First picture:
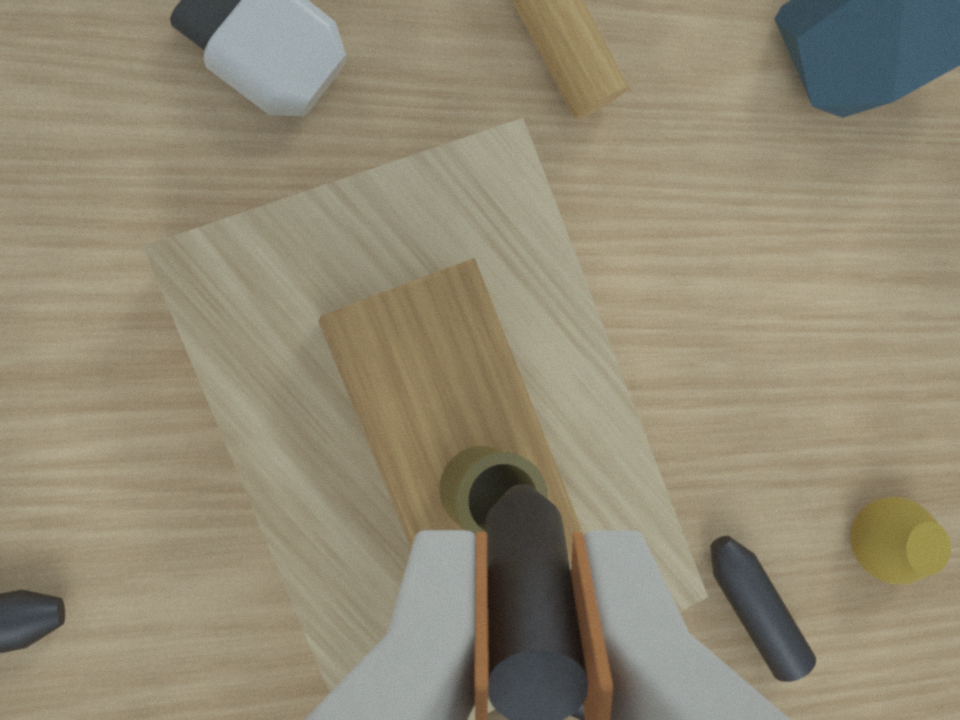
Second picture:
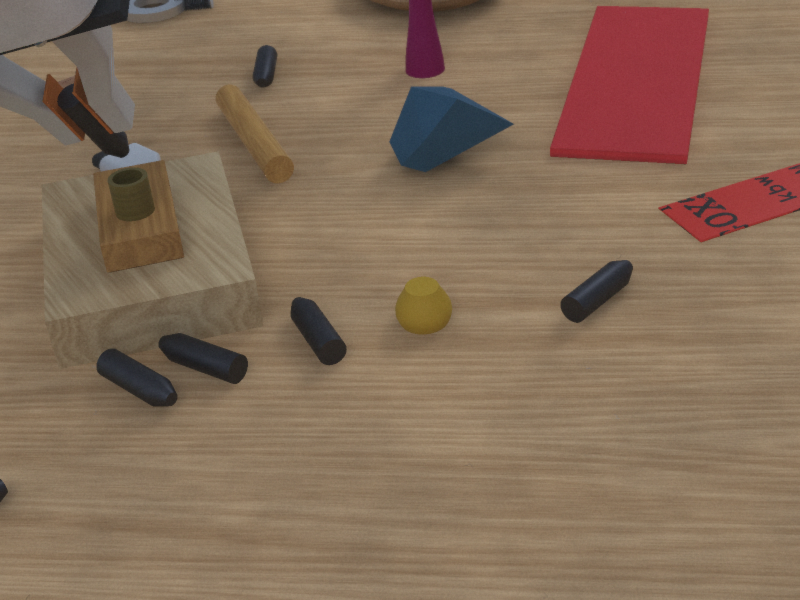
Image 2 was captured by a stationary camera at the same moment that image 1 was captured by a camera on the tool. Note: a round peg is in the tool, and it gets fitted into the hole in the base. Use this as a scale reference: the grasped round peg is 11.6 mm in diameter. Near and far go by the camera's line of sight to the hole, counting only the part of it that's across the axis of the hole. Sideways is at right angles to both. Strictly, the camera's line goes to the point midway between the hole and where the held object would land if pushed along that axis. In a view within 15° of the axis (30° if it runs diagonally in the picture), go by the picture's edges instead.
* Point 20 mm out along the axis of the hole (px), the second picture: (116, 132)
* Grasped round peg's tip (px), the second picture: (123, 152)
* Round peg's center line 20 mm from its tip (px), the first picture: (528, 584)
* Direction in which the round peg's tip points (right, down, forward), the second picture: [0.34, 0.46, 0.82]
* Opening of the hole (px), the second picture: (127, 177)
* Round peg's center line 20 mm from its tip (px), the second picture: (96, 123)
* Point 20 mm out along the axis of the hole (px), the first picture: (539, 518)
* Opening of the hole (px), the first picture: (503, 499)
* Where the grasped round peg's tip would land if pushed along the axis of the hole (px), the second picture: (128, 175)

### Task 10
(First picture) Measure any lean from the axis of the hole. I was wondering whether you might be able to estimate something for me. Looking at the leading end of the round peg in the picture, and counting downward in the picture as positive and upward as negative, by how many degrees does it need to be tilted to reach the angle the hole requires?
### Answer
+29°

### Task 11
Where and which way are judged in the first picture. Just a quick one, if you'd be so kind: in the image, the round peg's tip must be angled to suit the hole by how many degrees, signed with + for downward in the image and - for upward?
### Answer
+29°

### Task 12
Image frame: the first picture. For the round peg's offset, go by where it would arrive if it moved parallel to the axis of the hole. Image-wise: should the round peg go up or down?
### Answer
Down

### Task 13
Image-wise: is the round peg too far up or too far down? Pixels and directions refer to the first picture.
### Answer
Too far up
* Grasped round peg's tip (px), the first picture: (521, 499)
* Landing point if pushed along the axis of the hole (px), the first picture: (503, 490)

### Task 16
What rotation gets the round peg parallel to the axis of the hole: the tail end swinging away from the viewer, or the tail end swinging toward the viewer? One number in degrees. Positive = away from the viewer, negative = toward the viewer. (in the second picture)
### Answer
20

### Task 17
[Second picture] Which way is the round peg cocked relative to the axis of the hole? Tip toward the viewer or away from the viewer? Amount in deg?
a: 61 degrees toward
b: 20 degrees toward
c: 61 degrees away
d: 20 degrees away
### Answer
d
